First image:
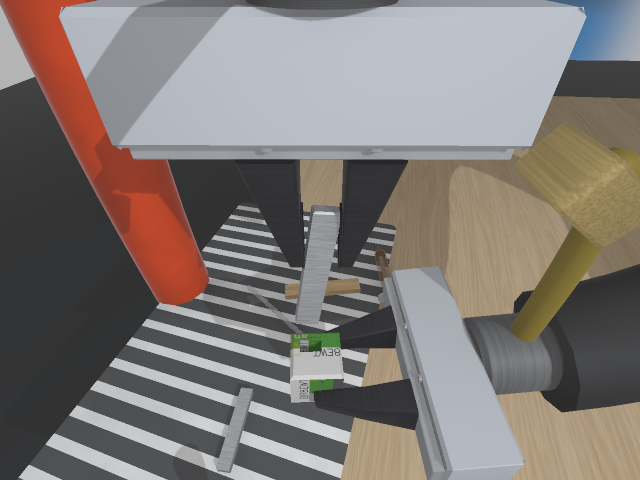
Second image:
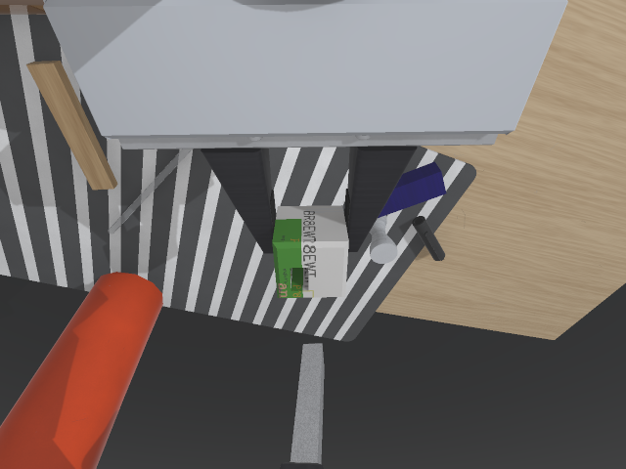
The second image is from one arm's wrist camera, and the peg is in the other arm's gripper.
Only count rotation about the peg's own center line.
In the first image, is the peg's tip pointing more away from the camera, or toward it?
Away
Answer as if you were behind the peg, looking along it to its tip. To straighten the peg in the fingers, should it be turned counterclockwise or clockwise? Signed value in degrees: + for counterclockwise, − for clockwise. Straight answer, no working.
-7
